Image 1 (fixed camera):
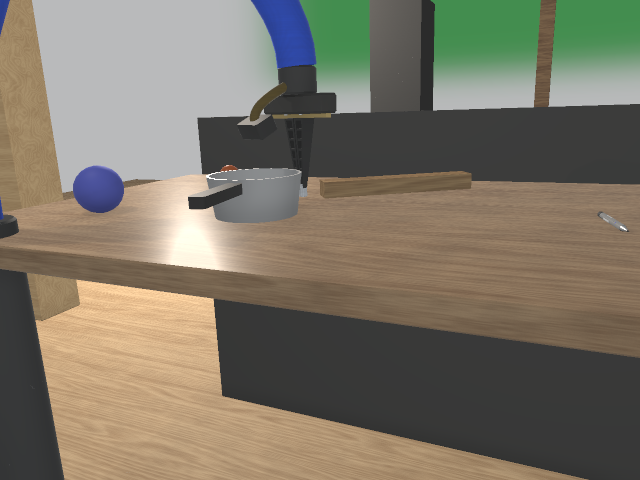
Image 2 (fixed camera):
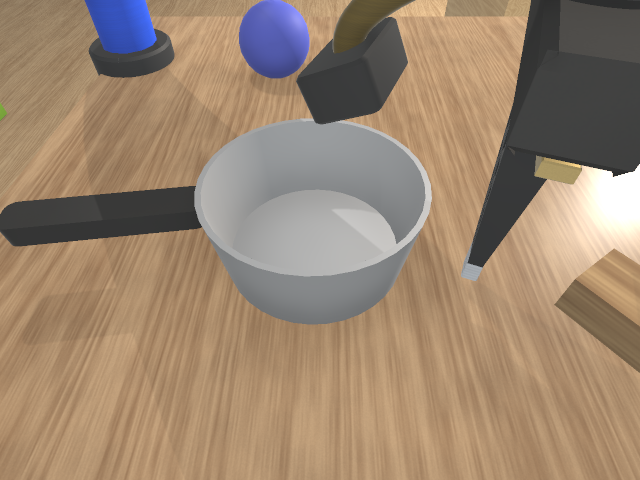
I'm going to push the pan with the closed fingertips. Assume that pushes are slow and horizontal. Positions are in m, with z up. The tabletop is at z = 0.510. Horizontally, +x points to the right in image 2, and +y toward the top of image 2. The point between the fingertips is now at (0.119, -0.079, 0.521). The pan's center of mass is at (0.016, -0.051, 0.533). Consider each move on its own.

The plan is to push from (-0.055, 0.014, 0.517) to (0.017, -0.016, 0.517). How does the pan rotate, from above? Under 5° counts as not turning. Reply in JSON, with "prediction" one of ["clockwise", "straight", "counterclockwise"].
{"prediction": "clockwise"}

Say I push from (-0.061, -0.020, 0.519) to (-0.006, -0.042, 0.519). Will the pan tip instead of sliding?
No.

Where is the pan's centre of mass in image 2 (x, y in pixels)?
(303, 226)

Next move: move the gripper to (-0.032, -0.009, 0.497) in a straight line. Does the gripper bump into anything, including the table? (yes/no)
yes

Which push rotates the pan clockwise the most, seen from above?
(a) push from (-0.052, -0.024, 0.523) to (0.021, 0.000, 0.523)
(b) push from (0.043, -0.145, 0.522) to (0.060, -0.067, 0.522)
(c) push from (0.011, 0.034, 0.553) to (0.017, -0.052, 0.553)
(a)
